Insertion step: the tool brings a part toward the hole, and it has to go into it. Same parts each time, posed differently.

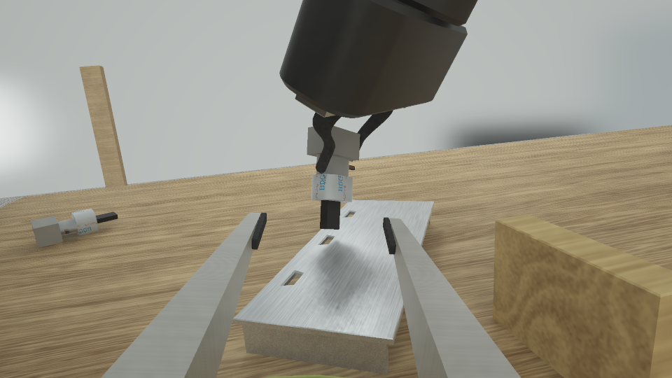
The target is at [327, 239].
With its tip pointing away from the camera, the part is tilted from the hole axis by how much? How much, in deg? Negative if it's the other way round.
-19.3
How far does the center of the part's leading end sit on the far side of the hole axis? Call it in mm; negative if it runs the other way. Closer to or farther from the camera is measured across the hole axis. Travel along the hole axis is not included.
-1
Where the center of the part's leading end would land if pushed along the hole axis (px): [331, 240]

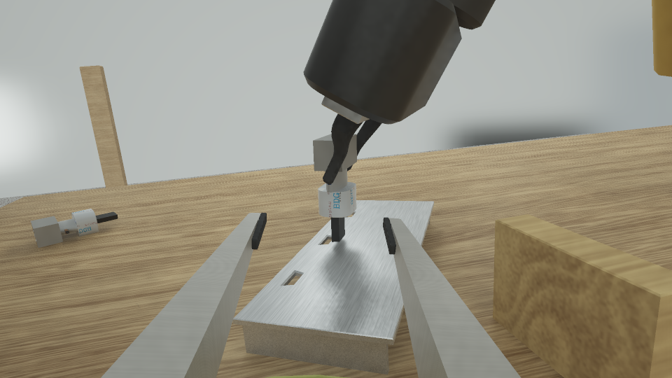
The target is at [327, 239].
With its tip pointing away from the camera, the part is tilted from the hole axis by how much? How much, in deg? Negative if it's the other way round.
0.0
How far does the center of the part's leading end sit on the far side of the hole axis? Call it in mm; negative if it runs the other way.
-5
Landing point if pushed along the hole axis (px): [339, 241]

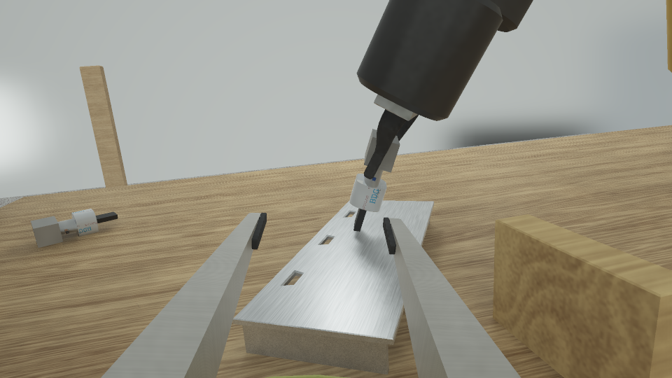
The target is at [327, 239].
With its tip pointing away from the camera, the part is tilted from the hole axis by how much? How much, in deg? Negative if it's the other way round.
4.5
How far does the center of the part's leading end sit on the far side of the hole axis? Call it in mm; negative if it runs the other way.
13
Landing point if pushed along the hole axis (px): [357, 231]

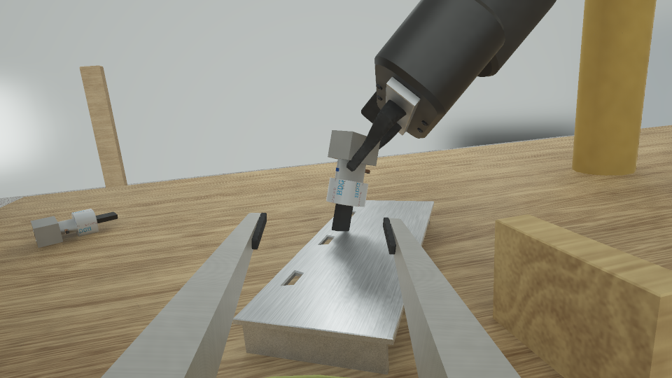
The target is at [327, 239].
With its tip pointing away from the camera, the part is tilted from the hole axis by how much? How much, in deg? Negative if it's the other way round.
-12.5
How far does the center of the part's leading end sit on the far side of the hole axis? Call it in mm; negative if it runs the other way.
9
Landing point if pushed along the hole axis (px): [341, 234]

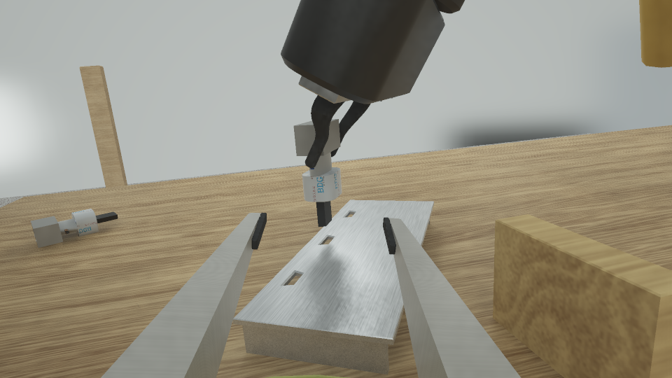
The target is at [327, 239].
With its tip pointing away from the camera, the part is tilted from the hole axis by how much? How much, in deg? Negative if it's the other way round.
0.0
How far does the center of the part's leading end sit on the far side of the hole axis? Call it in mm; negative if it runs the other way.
0
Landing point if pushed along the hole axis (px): [327, 239]

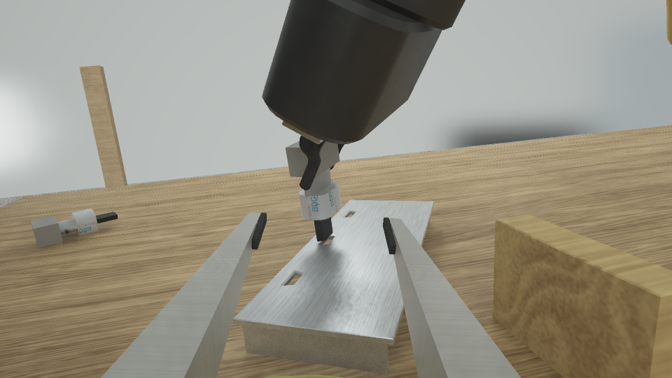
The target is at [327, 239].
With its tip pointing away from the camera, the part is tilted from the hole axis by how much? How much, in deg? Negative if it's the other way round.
5.4
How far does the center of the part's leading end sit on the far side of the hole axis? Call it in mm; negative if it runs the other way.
2
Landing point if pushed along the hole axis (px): [326, 239]

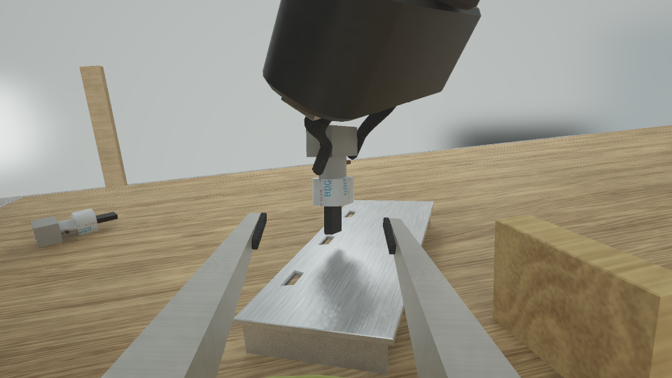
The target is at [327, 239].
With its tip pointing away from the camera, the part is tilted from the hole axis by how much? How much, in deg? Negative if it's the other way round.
-7.8
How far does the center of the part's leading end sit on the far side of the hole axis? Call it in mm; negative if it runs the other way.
-13
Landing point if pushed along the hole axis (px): [334, 246]

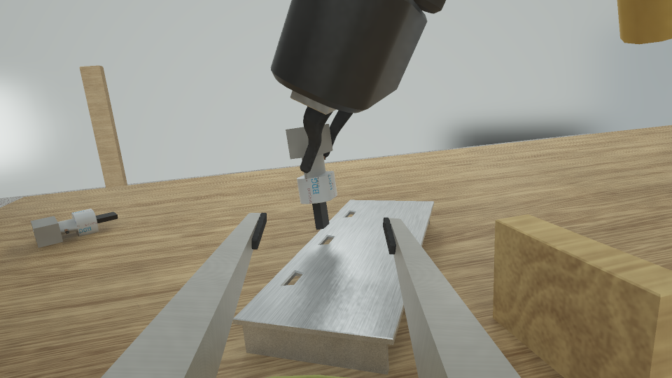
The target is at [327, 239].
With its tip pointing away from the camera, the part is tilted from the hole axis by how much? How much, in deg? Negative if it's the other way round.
-5.4
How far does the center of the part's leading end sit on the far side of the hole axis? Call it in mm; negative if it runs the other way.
1
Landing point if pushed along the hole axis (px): [324, 239]
